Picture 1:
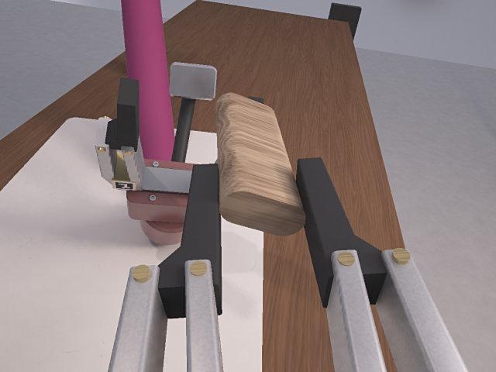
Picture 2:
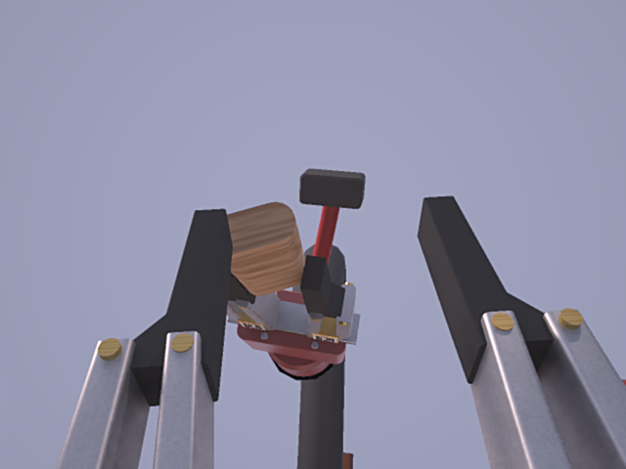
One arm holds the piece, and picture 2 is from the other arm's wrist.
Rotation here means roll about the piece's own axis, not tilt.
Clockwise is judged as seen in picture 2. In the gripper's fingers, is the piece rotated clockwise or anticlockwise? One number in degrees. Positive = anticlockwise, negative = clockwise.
26

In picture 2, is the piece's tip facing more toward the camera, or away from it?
Toward

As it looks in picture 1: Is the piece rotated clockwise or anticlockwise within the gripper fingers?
Clockwise
